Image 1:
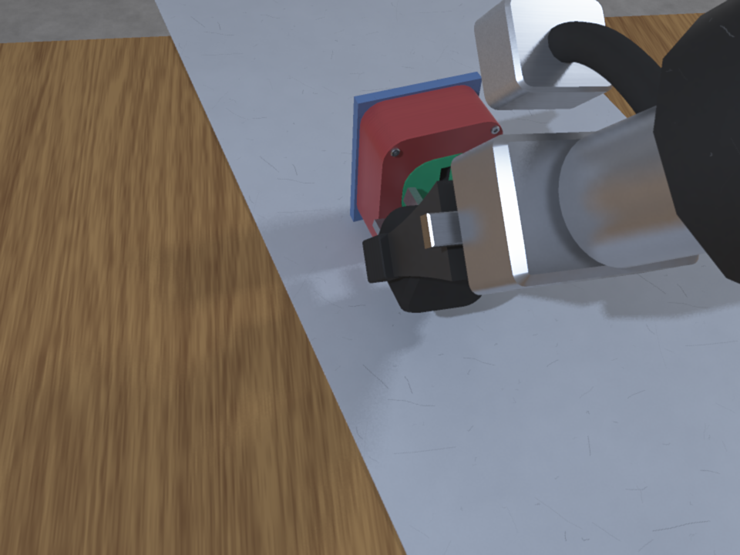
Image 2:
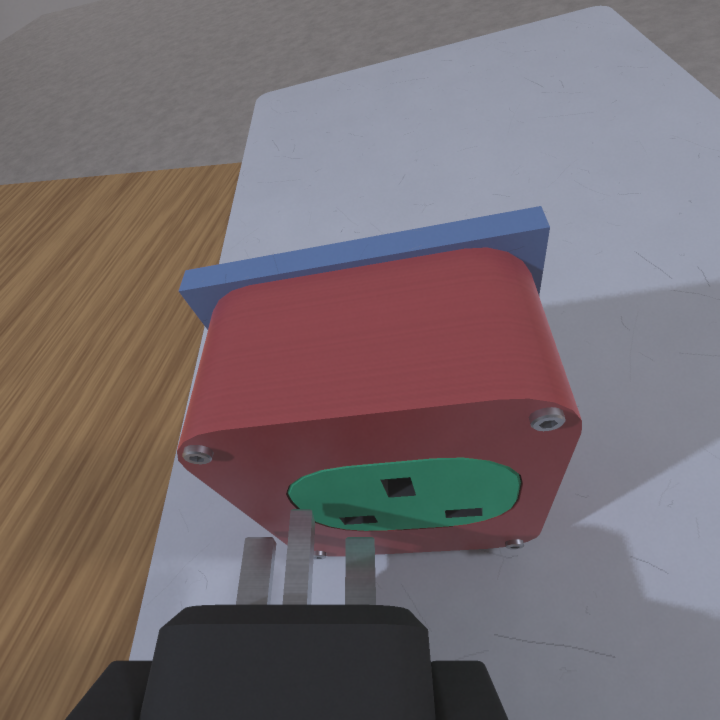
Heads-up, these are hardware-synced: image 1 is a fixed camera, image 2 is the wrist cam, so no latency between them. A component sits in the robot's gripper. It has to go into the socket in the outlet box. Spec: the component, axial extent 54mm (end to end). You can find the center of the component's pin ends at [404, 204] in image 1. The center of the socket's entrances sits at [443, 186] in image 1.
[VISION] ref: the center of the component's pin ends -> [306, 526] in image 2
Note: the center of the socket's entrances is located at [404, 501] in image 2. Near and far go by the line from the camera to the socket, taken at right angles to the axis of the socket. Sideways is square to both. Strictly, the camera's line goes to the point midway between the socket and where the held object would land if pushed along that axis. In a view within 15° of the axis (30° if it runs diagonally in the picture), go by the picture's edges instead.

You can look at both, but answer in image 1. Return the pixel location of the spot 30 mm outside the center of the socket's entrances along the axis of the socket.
[470, 228]

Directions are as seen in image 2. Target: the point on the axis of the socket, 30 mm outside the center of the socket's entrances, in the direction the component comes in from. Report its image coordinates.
[417, 697]

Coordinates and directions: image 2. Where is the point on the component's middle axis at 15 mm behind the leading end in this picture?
[301, 609]

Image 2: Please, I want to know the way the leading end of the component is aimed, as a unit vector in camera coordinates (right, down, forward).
[0.00, -0.80, 0.59]

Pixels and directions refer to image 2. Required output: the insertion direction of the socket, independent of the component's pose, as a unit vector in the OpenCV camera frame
[0.00, -0.80, 0.59]

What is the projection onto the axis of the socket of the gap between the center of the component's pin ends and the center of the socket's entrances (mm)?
2.1

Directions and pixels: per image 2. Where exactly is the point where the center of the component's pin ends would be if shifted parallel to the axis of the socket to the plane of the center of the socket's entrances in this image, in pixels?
[307, 515]

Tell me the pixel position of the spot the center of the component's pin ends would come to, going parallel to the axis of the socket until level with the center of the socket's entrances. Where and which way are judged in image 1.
[402, 202]

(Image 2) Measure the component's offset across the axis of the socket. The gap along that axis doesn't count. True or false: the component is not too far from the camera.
False

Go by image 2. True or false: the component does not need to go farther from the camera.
True

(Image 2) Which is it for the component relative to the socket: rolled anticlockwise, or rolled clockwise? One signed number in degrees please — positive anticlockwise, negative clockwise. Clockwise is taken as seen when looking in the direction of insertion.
-12.6

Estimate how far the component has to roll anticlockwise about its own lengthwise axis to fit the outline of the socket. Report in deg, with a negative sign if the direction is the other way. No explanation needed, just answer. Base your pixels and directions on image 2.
12.6

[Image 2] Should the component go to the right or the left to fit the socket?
It should go to the right.

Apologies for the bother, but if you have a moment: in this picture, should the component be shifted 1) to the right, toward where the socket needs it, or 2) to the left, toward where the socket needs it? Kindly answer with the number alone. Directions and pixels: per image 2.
1

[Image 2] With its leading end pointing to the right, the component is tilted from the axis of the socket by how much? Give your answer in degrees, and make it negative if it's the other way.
0.0

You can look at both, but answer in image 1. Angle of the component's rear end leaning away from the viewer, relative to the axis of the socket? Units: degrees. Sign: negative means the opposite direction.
0.0
